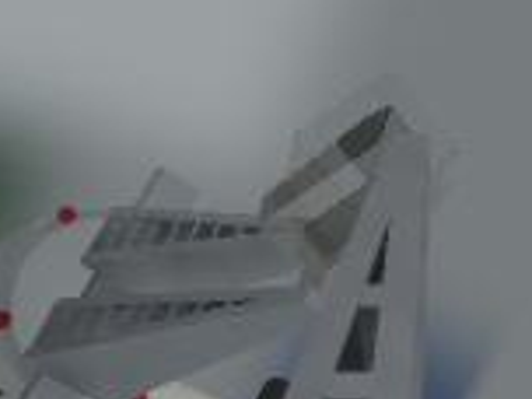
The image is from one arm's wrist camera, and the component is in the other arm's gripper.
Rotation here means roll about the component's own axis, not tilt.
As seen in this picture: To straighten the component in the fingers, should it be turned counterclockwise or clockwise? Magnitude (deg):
27° counterclockwise
